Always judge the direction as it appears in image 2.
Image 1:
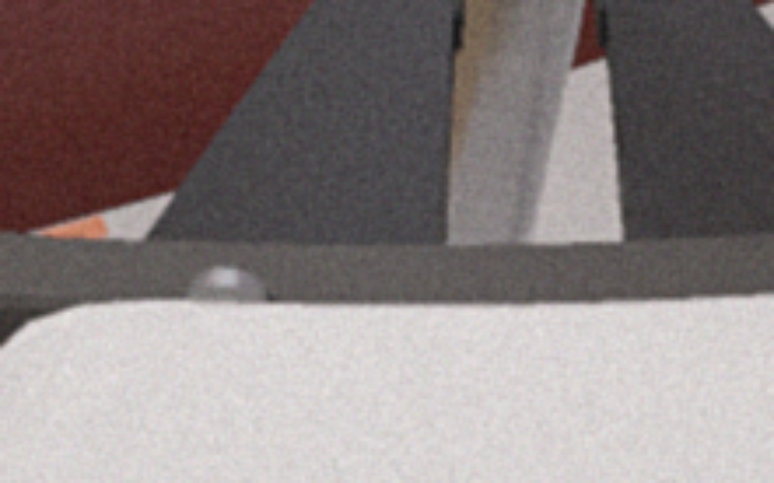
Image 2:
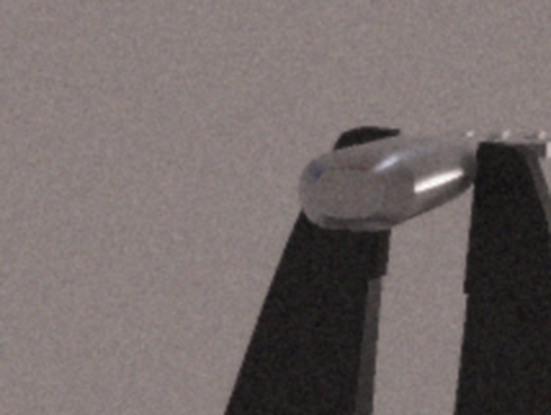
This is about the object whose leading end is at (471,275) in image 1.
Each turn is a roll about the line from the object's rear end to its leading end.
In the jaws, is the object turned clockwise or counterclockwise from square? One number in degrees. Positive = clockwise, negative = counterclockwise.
-6
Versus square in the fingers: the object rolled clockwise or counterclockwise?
Counterclockwise
